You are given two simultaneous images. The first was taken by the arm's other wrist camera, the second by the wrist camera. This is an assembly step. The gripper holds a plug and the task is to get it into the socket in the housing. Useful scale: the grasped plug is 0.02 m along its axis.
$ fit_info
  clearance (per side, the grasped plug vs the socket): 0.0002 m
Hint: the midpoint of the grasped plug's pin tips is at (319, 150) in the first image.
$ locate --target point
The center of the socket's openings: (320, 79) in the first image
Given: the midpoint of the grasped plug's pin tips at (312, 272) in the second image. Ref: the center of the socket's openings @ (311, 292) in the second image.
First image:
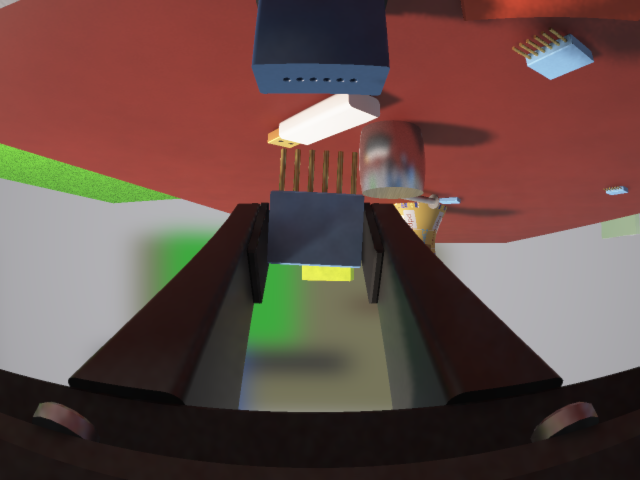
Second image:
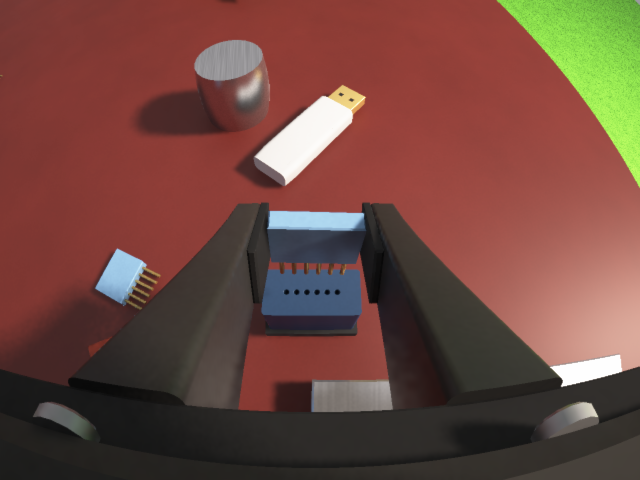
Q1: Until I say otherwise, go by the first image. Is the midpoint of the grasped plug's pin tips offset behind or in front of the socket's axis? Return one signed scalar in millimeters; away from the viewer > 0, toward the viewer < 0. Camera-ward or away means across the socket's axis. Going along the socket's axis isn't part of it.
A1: 0.0
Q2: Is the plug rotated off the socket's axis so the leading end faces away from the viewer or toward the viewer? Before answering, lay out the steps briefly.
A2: If it were straight, the plug would be seen about 72° from end-on
It's seen about 77° from end-on
Its back end leans 77 - 72 = 5° away from the viewer, so its leading end points toward the viewer
So: toward
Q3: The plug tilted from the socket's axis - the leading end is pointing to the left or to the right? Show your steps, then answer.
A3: Leading end at (319, 150)
20 mm back along its center line: (314, 262)
If it were straight, that would be at (317, 263)
The difference has a component of 3.9 px to the left
At about 5.74 px/mm, that's 3.9 / 5.74 = 0.7 mm
Its back end leans asin(0.7 / 20) = 2° that way, so its leading end points to the right
So: right
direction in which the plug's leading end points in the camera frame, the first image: [0.05, -1.00, -0.03]
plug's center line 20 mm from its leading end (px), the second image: (317, 221)
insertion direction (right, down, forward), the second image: [-0.02, 0.42, 0.91]
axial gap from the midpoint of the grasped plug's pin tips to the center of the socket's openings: 14.5 mm
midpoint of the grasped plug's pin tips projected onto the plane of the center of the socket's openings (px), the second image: (311, 292)
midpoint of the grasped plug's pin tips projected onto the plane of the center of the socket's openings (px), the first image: (320, 79)
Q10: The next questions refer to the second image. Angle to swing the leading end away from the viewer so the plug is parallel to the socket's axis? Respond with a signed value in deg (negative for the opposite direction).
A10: 5
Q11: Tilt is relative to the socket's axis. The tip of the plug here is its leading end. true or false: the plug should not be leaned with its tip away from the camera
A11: false
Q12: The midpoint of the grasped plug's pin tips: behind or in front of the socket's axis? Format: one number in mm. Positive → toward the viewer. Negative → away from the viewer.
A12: 0.0
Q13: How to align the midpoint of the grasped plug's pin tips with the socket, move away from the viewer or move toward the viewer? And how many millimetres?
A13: 0.0 mm
